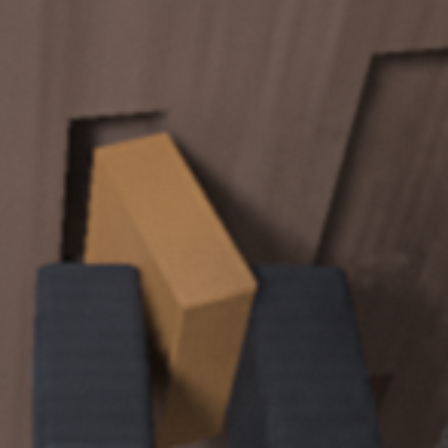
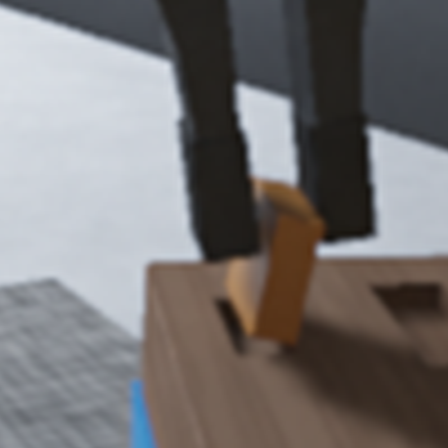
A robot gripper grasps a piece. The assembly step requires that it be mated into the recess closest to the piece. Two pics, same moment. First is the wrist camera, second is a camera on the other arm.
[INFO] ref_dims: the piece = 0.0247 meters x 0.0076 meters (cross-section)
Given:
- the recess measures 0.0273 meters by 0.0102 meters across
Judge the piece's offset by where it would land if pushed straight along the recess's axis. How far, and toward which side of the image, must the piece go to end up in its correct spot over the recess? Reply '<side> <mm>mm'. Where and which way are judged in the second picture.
left 1mm
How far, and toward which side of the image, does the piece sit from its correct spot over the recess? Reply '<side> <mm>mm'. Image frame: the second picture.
right 1mm
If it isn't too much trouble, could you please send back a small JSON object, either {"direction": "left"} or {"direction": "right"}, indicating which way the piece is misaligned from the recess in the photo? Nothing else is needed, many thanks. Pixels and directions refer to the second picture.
{"direction": "right"}
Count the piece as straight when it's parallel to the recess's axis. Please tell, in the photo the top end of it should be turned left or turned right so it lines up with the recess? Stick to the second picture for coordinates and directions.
left
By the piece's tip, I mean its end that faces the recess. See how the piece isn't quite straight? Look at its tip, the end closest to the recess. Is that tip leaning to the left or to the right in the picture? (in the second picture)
Left
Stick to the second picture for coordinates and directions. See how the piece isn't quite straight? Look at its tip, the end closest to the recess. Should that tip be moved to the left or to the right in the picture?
Right
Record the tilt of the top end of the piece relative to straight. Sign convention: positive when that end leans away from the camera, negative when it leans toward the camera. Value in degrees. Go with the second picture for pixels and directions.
2°
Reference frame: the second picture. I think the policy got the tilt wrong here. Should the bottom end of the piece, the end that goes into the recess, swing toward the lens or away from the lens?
away
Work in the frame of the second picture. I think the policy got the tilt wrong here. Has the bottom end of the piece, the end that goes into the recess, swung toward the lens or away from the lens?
toward
